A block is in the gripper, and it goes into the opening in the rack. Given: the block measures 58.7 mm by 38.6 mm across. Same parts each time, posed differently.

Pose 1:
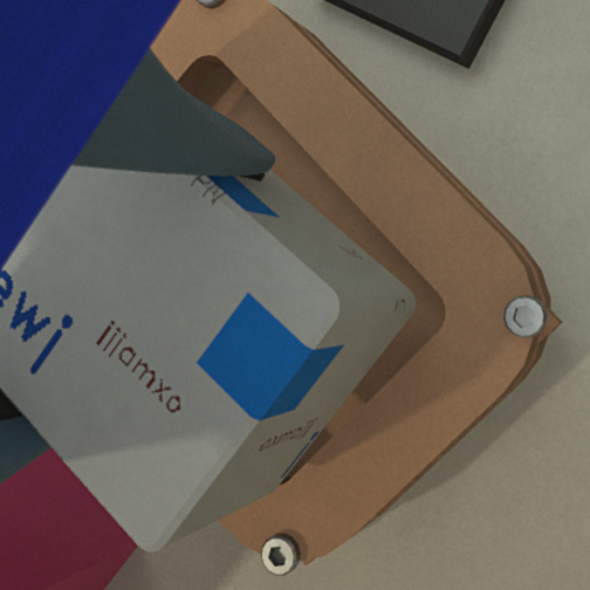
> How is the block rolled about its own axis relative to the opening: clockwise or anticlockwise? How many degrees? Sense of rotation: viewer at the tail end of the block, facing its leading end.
6.7° anticlockwise

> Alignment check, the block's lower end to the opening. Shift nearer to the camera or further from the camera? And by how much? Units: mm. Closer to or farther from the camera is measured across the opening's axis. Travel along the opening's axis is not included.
1.5 mm nearer

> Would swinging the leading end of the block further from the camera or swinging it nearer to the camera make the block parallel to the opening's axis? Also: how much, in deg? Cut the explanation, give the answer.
0.0°

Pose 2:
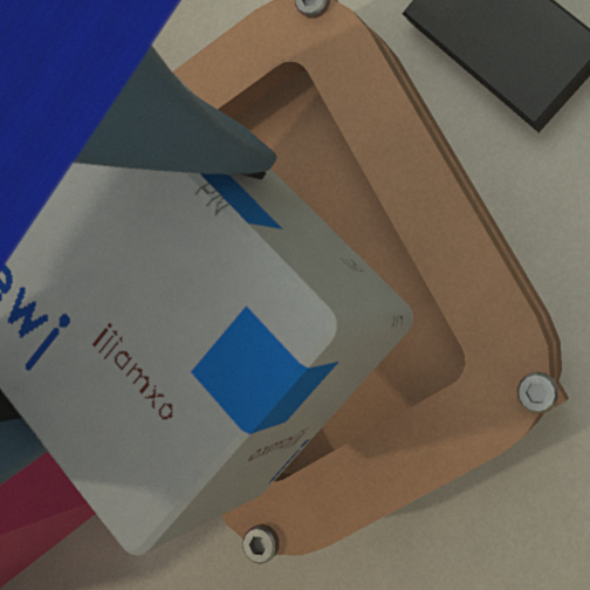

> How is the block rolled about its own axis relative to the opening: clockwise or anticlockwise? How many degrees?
16.8° anticlockwise

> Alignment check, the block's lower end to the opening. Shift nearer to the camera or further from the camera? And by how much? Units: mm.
5.4 mm nearer

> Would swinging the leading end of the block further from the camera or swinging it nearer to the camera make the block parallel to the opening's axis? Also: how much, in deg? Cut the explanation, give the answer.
0.7° further
